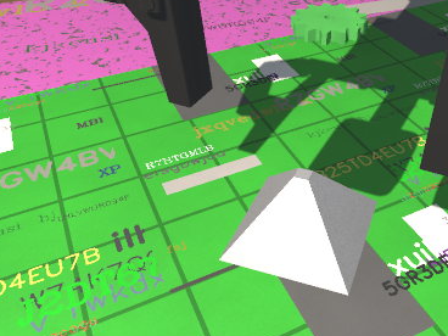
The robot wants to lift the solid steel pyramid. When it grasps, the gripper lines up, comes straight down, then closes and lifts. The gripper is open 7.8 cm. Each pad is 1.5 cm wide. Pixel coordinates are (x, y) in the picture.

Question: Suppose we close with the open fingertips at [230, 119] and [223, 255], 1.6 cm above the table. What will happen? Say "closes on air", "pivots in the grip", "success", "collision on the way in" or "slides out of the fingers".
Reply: closes on air
